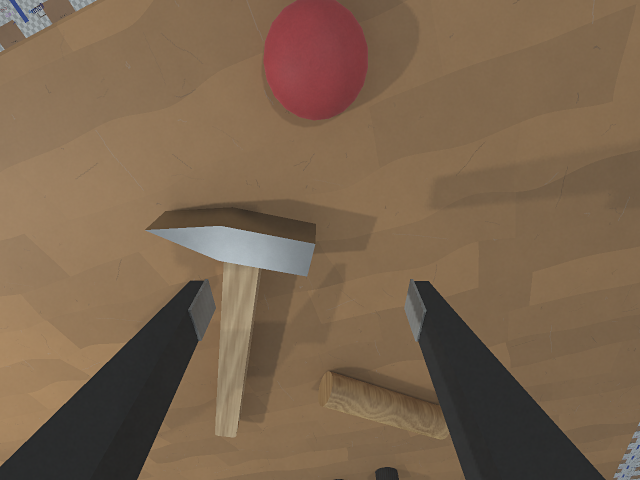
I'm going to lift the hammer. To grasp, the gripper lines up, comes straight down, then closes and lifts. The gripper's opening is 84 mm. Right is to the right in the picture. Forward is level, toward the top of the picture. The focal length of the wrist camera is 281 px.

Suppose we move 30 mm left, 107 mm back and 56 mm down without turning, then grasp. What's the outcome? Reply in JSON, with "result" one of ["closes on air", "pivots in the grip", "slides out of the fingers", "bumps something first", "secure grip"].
{"result": "bumps something first"}

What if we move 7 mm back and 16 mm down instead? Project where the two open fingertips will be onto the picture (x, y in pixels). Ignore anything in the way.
(226, 281) and (396, 281)

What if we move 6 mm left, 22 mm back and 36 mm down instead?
(230, 279) and (373, 279)
